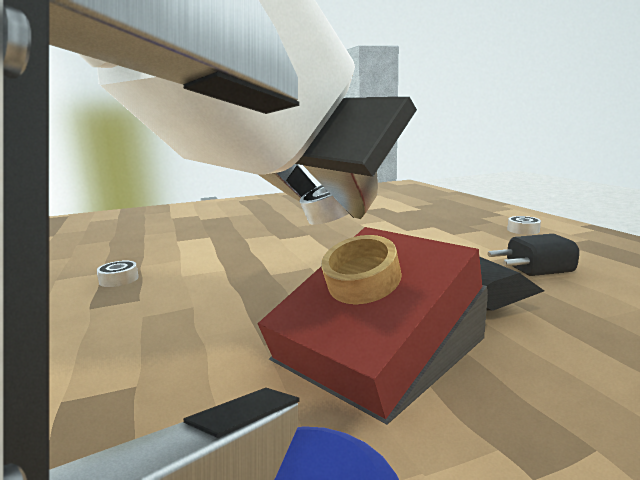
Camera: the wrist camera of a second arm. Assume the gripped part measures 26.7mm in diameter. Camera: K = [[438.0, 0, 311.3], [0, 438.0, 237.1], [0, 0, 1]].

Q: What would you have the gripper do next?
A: Swing the gripped part's tail end 7.2° right and 10.9° closer to the camera, pivoting on its leading end. Move the gripped part 3.7 mm right and 5.1 mm closer to the camera. Then slide it straight in.
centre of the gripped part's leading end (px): (336, 209)
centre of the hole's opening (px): (357, 255)
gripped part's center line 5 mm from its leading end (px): (332, 199)
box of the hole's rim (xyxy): [328, 238, 387, 274]
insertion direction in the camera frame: [0.27, 0.83, 0.49]
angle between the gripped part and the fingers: 28.2°
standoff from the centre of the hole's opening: 22.5 mm
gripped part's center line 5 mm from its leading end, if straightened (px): (333, 199)
